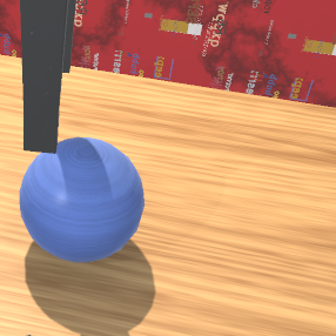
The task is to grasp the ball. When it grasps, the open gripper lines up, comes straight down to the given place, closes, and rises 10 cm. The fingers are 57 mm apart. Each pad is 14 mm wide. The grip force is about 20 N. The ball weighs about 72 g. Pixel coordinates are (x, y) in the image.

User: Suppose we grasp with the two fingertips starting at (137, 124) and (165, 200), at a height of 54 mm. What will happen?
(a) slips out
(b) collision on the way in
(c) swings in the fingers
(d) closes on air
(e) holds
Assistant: d
